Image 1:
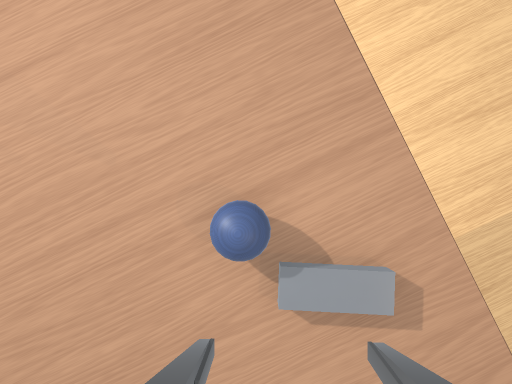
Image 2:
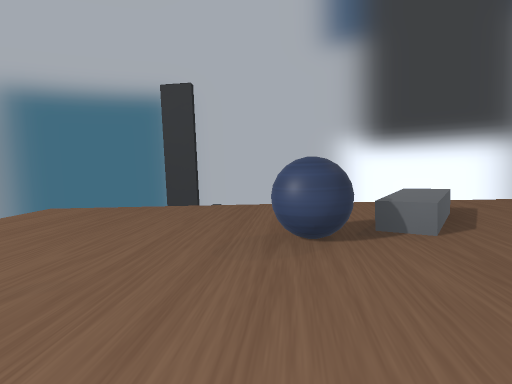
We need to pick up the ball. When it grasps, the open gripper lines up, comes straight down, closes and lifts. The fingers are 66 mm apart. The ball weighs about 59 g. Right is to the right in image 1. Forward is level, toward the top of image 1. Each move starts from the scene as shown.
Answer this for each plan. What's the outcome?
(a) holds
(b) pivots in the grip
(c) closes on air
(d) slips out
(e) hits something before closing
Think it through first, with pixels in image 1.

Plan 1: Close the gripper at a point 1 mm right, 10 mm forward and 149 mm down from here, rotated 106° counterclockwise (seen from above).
Open fingertips: [267, 223] and [286, 293]
Their height above the table: 34 mm
Way in: a finger hits the ball at [263, 224].
Answer: e

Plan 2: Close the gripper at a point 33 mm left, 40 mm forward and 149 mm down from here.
Open fingertips: [205, 226] and [276, 226]
Their height above the table: 34 mm
Way in: clear.
The fingers overlap it by 23 mm from their tips.
Width at the pads: 54 mm
Once gripped, the pads press on it about 10° from head-on.
Weight: about 59 g
Center of mass: [240, 230], 5 mm horizontally from the middle of where it's gripped
The pads can hold that.
Answer: a

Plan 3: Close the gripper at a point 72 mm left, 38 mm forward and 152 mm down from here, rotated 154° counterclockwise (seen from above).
Open fingertips: [167, 212] and [230, 244]
Their height above the table: 32 mm
Way in: a finger hits the ball at [231, 245].
Answer: e
